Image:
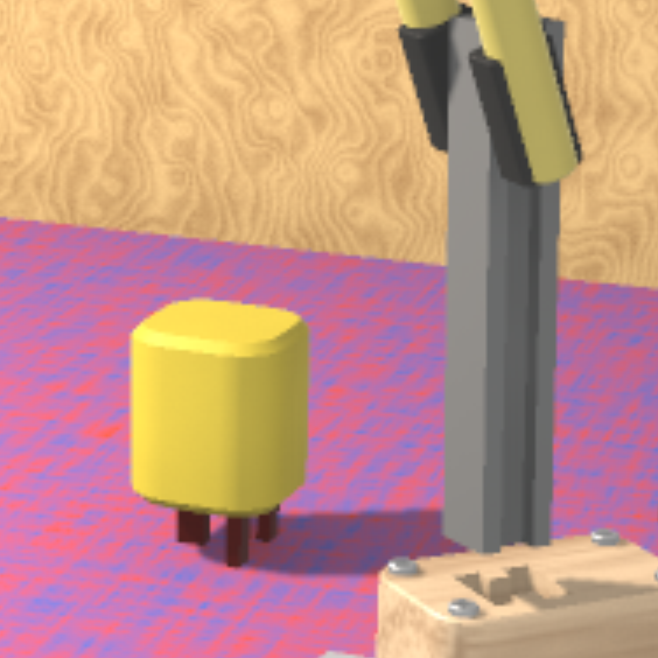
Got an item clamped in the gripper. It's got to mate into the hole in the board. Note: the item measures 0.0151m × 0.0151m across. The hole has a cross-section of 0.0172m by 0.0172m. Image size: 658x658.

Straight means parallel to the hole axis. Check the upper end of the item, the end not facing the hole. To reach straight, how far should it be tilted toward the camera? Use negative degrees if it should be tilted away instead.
3.2°
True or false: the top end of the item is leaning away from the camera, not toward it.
True
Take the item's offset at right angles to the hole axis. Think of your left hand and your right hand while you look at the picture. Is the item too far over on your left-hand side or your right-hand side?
It's too far over on the left-hand side.
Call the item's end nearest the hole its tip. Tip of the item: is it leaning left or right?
Right.
